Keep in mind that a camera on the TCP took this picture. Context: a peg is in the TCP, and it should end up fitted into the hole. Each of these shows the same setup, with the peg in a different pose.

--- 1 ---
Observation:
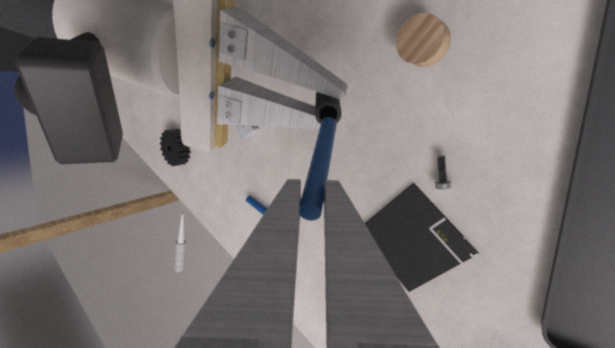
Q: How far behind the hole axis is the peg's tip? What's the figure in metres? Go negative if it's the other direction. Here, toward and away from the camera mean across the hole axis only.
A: 0.0005
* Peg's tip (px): (328,124)
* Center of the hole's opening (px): (328,114)
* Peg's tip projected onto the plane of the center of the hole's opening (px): (328,115)
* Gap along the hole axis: 0.0112 m

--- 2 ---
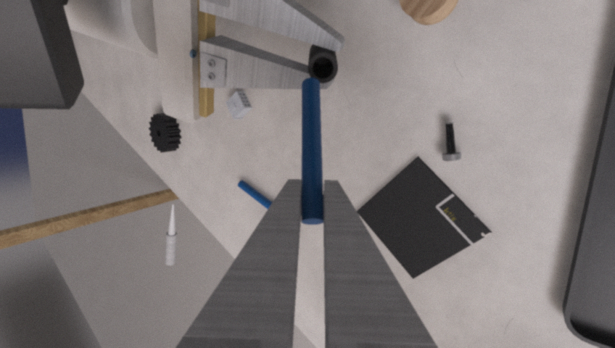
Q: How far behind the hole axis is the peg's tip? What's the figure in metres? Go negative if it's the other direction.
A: 0.0036
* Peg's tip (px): (310,84)
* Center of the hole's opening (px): (322,68)
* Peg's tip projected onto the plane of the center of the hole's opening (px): (311,75)
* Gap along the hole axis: 0.0132 m

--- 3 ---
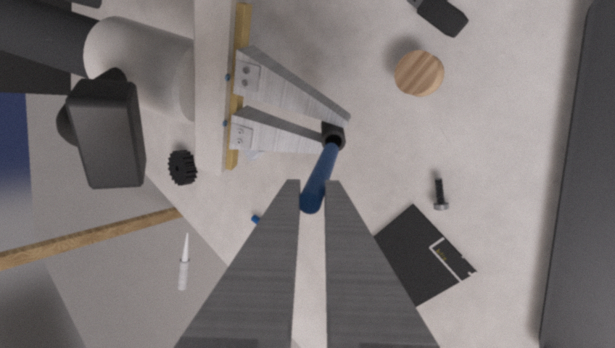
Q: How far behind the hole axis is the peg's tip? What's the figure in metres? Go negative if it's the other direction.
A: -0.0038
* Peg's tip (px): (331,150)
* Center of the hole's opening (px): (333,142)
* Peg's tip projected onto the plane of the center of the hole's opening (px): (330,137)
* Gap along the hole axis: 0.0170 m

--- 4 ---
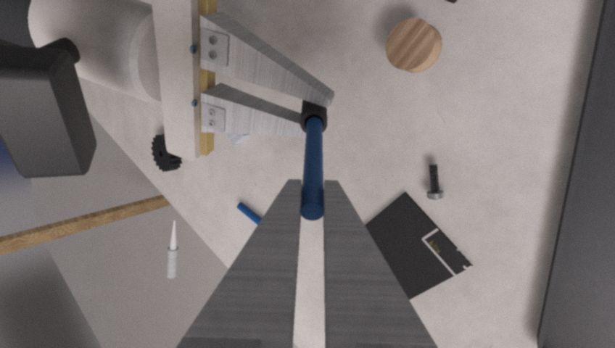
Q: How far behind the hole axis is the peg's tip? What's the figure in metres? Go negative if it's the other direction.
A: 0.0001
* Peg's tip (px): (314,124)
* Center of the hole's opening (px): (313,123)
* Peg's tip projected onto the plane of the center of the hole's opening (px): (314,123)
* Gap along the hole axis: 0.0013 m

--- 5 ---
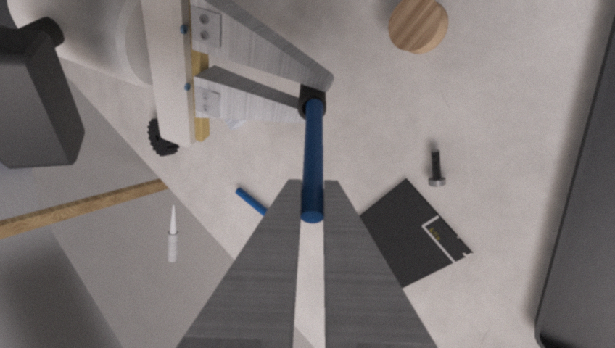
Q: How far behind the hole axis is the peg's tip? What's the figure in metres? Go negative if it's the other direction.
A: -0.0023
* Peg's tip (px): (314,106)
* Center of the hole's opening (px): (311,108)
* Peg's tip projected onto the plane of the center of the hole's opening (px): (314,105)
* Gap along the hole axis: 0.0008 m

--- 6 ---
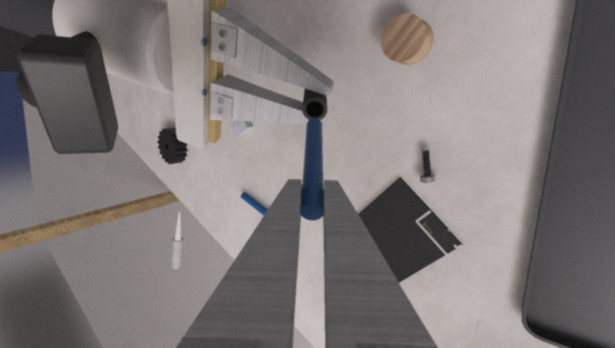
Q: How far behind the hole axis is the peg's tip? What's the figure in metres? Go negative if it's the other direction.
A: 0.0000
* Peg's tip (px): (314,124)
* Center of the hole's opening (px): (314,109)
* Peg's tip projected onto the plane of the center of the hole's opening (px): (314,109)
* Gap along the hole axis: 0.0202 m
